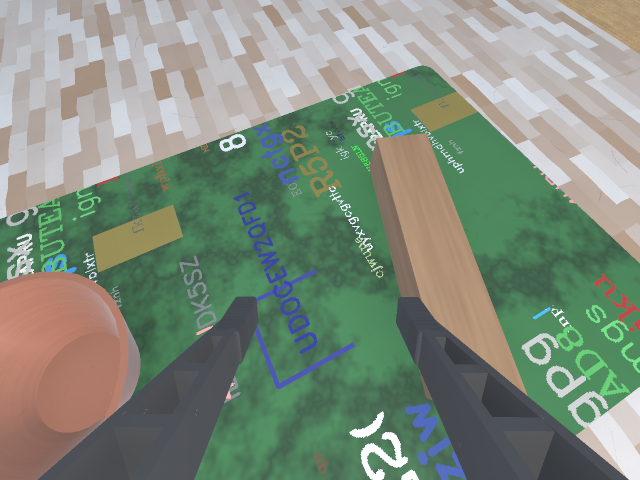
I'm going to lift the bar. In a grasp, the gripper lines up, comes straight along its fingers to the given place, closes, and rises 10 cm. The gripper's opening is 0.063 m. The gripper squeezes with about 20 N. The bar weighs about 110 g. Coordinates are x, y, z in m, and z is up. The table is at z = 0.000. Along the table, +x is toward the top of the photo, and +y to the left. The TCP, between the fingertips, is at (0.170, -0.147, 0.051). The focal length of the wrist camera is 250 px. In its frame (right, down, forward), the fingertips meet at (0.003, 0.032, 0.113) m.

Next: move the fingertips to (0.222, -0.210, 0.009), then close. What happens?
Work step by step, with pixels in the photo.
Open fingertips: (371, 240) and (463, 240)
Their height above the table: 0.009 m
Way in: clear.
The fingers overlap it by 0.035 m from their tips.
Width at the pads: 0.039 m
Once gripped, the pads press on it about 5° from head-on.
Weight: about 110 g
Center of mass: (426, 250)
The pads can hold that.
Answer: It's held firmly, and lifts cleanly.
